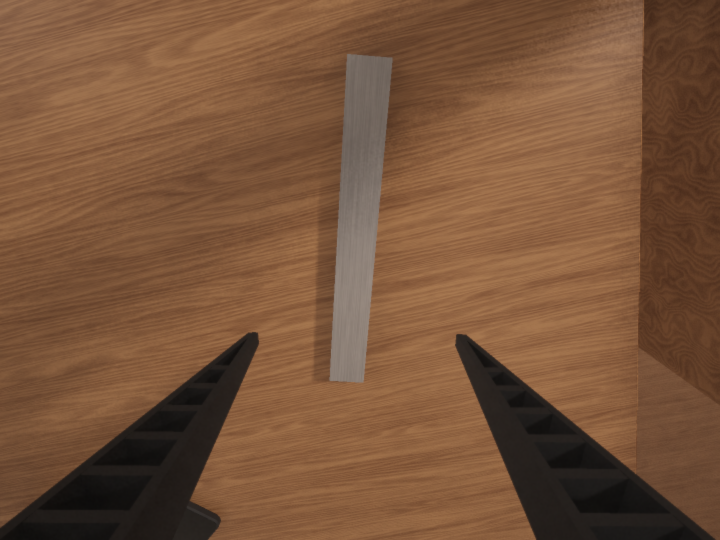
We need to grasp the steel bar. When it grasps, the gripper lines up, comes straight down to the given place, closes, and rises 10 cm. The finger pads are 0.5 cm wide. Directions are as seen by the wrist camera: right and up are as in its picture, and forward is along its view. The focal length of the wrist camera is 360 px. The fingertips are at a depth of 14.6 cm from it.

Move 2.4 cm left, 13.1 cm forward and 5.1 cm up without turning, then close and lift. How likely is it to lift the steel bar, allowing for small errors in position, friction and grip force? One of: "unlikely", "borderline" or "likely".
likely

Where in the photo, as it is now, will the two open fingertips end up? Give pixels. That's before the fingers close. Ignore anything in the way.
(275, 239) and (379, 240)

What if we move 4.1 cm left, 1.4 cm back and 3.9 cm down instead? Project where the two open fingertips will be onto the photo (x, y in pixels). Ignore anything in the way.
(136, 453) and (355, 454)

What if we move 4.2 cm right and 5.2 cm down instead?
(362, 465) and (559, 467)
